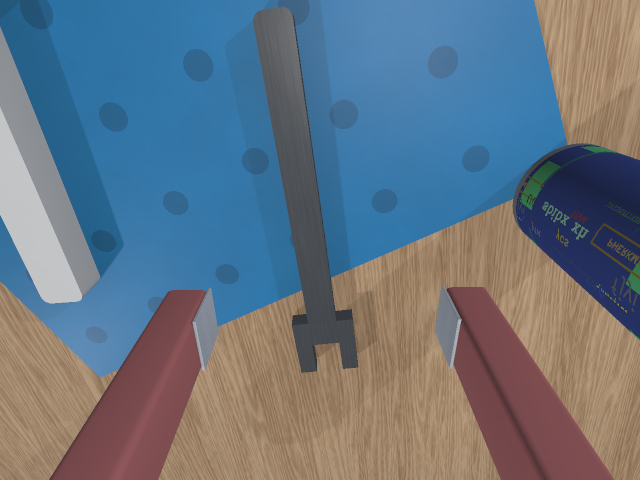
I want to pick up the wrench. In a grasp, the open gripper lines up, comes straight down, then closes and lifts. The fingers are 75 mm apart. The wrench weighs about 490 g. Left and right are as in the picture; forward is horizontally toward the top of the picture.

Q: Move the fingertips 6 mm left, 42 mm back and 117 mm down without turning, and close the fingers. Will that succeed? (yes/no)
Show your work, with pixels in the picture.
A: Open fingertips: (258, 253) and (372, 252)
Their height above the table: 7 mm
Way in: clear.
The fingers overlap it by 5 mm from their tips.
Width at the pads: 21 mm
Once gripped, the pads press on it head-on.
Weight: about 490 g
Center of mass: (309, 240), 9 mm horizontally from the middle of where it's gripped
The pads can hold that.
Answer: yes
